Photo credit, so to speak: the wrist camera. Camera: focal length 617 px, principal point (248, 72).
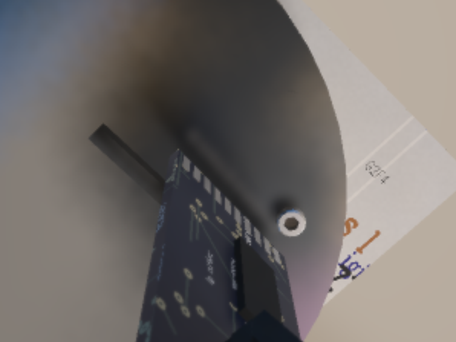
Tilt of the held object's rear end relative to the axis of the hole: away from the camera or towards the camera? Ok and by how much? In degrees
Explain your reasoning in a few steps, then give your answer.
Tip at (228, 207)
20 mm back along its center line: (232, 297)
If it were straight, that would be at (225, 290)
The difference has a component of 5.5 px away from the camera
At about 8.72 px/mm, that's 5.5 / 8.72 = 0.6 mm
Its rear end leans asin(0.6 / 20) = 2° that way, so its tip points towards the camera
=> away, 2°
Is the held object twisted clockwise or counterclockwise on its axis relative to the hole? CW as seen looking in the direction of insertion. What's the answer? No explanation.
clockwise
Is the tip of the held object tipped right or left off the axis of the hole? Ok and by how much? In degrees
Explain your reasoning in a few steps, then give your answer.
Tip at (228, 207)
20 mm back along its center line: (232, 297)
If it were straight, that would be at (225, 290)
The difference has a component of 8.9 px right
At about 9.62 px/mm, that's 8.9 / 9.62 = 0.9 mm
Its rear end leans asin(0.9 / 20) = 3° that way, so its tip points left
=> left, 3°
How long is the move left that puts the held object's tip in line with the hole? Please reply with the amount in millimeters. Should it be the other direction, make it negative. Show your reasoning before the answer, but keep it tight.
Tip at (228, 207), hole at (157, 187)
Gap along the axis ≈ 2.7 mm
Pushed straight in, it lands at (229, 199)
Its miss has a component of 72.7 px right
Scale that way ≈ 7.21 px/mm
Offset = 72.7 / 7.21 = 10.1 mm
=> 10.1
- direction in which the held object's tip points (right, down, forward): [-0.05, -0.25, 0.97]
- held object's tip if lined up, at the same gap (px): (154, 195)
